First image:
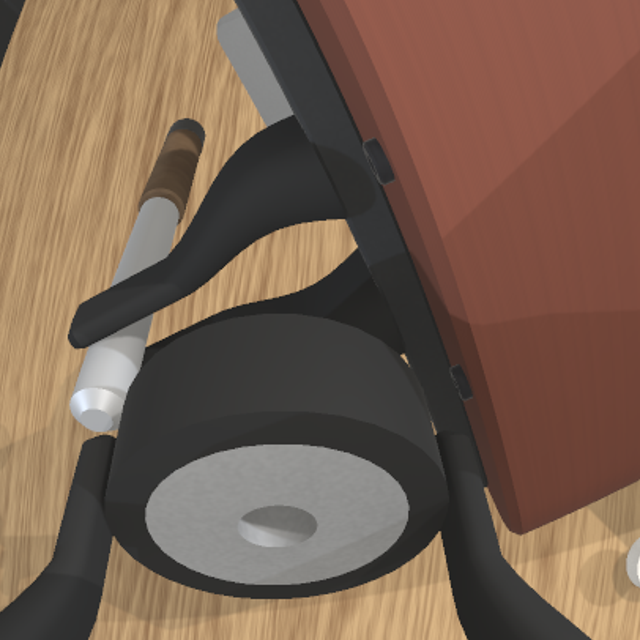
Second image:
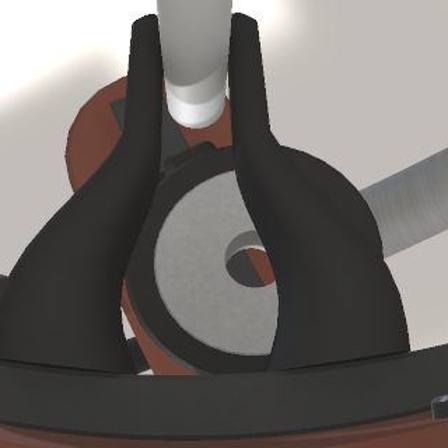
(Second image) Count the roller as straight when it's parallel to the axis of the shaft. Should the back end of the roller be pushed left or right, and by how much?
Left, 2°

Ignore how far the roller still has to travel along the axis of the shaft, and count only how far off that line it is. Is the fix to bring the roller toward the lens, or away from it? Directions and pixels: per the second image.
Away from the lens, 21.8 mm.

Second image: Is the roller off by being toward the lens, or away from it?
Toward the lens, 21.8 mm.

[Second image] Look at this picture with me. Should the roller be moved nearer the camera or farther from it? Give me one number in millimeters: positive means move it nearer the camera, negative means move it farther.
-21.8 mm

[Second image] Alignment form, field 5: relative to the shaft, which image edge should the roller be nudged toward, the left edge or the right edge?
Left edge

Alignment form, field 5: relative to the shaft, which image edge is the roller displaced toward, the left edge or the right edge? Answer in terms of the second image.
Right edge
